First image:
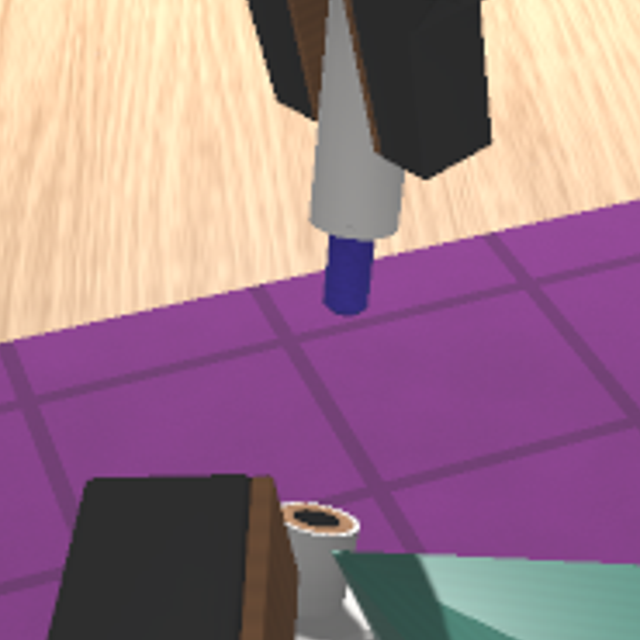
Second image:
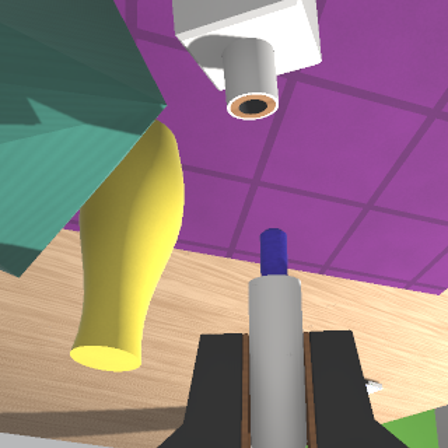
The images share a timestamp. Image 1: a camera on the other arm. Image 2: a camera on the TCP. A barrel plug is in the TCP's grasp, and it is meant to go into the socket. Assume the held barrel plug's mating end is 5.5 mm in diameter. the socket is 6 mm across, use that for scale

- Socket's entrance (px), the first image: (316, 518)
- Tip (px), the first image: (344, 309)
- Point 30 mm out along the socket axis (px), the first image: (362, 286)
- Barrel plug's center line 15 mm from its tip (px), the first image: (357, 190)
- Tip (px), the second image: (273, 231)
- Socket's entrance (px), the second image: (253, 106)
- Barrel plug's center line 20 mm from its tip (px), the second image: (275, 327)
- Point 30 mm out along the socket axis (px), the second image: (266, 249)
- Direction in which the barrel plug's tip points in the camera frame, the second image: [-0.02, -0.98, 0.18]
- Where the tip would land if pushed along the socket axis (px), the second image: (261, 104)
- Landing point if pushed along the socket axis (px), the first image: (304, 513)
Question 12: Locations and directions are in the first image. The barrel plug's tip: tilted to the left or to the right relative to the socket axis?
Right
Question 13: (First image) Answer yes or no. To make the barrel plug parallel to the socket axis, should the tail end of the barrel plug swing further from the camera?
Yes
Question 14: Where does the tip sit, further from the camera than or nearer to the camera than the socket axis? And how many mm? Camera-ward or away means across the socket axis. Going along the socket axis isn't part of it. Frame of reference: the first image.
1 mm further
